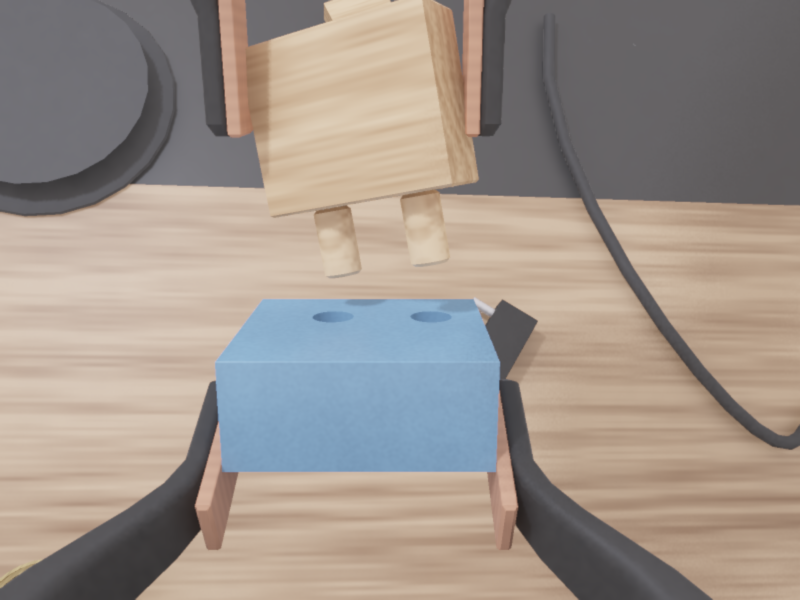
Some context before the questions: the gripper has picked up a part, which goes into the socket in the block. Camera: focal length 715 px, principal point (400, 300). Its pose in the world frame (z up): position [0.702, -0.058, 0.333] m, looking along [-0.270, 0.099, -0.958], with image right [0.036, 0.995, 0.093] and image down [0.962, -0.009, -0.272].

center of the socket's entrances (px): (382, 316)
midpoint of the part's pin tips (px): (386, 269)
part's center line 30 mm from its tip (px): (354, 90)
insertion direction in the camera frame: [0.00, 0.97, 0.25]
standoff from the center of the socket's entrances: 7.6 mm
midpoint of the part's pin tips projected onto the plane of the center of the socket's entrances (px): (386, 312)
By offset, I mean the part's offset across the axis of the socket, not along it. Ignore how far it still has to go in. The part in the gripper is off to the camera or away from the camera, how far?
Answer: Away from the camera, 2.4 mm.
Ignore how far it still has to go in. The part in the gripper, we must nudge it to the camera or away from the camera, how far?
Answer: To the camera, 2.4 mm.
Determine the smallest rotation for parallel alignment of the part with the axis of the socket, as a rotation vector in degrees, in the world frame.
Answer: [-5, 7, -8]
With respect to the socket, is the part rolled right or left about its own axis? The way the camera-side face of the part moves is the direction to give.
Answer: left
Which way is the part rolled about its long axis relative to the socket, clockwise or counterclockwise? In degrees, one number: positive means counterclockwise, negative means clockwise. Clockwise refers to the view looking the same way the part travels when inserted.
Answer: -24
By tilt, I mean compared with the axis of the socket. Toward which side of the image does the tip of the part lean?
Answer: Right
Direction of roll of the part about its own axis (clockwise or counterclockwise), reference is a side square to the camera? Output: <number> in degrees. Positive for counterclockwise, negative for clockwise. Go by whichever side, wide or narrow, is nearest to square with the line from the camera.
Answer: -26
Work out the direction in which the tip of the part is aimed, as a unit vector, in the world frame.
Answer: [0.91, 0.18, -0.38]
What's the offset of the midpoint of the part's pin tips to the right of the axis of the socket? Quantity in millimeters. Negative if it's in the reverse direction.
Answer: 0.8
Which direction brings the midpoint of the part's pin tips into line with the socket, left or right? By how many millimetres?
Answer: left, 0.8 mm
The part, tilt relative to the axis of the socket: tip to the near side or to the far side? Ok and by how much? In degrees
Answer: near side, 6°
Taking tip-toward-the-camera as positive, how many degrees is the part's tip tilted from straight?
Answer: 6 degrees
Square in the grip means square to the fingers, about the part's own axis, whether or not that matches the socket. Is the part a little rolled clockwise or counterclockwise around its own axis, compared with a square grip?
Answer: clockwise
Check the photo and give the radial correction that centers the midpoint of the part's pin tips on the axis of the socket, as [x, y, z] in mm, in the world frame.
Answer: [1.2, -1.0, 2.0]
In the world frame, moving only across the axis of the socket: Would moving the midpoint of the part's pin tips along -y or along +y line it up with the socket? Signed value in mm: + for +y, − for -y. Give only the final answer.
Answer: -1.0
